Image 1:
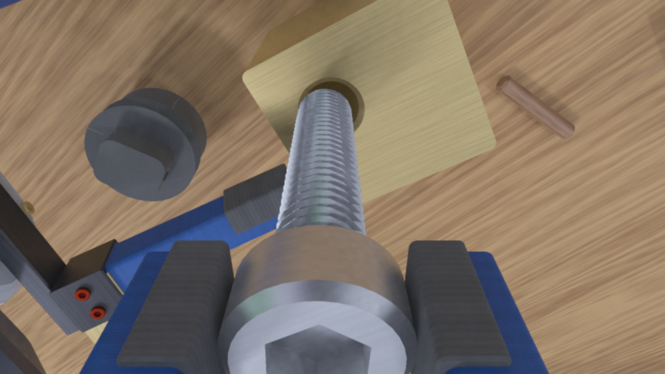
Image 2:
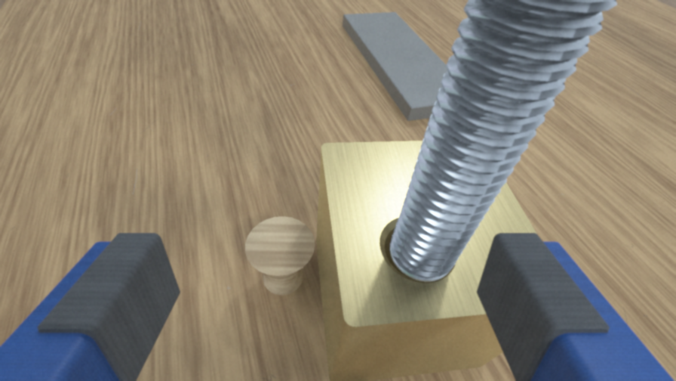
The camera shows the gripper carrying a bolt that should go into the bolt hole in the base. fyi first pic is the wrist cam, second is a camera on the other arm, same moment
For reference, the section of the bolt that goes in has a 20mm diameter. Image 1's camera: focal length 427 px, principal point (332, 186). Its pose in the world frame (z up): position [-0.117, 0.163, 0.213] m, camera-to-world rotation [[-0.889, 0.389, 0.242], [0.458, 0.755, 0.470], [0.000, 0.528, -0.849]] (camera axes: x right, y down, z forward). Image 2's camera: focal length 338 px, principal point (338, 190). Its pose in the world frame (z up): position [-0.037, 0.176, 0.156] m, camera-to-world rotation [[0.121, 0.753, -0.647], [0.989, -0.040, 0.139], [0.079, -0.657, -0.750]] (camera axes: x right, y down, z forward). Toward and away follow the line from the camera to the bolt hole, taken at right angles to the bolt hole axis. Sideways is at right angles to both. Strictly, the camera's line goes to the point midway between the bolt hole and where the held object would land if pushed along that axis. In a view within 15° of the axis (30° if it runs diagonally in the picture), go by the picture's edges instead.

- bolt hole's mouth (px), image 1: (331, 110)
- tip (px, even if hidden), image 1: (324, 114)
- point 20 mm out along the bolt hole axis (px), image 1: (331, 133)
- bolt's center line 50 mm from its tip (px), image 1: (322, 182)
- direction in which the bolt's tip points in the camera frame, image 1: [0.00, -0.51, 0.86]
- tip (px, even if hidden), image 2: (420, 253)
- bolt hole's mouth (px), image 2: (417, 246)
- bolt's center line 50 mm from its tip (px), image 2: (481, 119)
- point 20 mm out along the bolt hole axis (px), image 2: (436, 207)
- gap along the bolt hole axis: 0.0 cm
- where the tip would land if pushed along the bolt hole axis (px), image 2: (420, 254)
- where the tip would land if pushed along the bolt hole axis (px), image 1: (324, 113)

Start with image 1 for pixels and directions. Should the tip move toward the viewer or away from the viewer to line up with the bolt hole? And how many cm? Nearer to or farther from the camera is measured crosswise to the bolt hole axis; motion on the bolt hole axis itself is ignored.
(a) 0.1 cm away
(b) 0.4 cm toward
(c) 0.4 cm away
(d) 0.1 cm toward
d

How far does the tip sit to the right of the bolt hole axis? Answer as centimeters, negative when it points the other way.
-0.2

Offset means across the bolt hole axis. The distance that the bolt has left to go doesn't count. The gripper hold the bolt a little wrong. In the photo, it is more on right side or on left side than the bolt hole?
Left side

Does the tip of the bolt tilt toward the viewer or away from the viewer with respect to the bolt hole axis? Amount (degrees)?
away, 1.4 degrees

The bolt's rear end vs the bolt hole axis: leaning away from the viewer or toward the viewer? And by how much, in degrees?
toward, 1.4 degrees

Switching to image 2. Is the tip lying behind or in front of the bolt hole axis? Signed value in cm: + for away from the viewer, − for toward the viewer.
-0.2

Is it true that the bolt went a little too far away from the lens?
No
